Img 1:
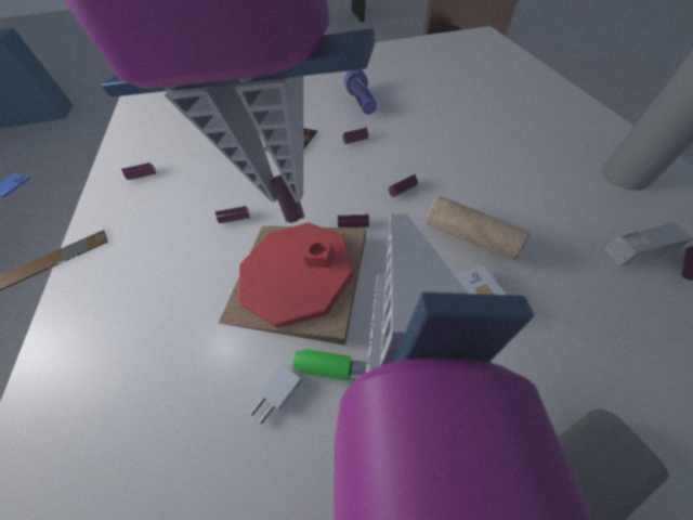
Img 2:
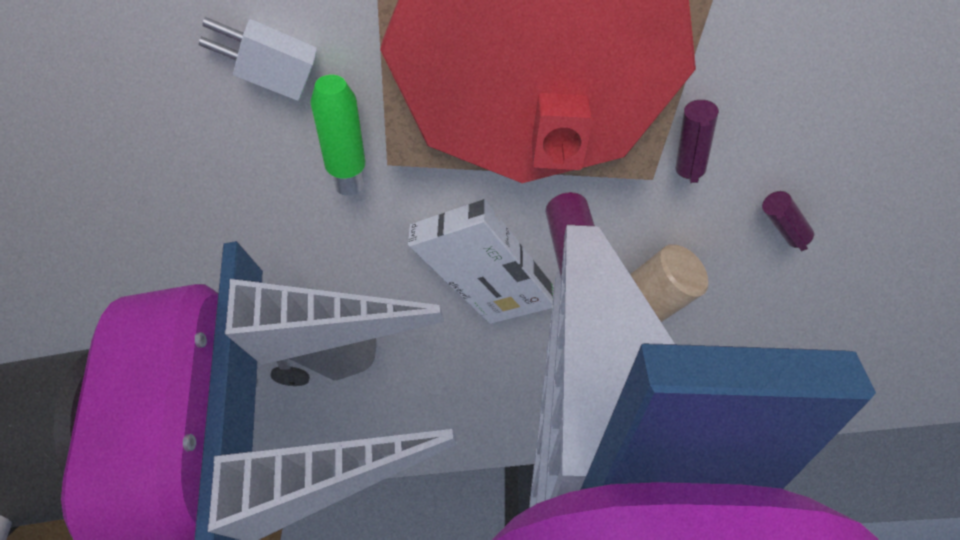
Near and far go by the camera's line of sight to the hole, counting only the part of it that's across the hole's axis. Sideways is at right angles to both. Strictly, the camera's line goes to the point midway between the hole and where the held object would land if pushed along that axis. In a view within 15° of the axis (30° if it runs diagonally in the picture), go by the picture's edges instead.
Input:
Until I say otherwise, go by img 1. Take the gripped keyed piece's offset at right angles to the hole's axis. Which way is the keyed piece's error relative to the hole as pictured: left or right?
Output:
Left
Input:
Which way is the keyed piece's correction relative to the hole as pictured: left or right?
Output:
Right
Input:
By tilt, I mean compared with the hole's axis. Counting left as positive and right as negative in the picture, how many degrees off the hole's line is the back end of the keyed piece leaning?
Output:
-3°
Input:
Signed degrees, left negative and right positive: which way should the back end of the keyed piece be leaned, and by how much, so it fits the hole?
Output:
-3°
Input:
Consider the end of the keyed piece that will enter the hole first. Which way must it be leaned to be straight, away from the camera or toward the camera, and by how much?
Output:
Away from the camera, 5°
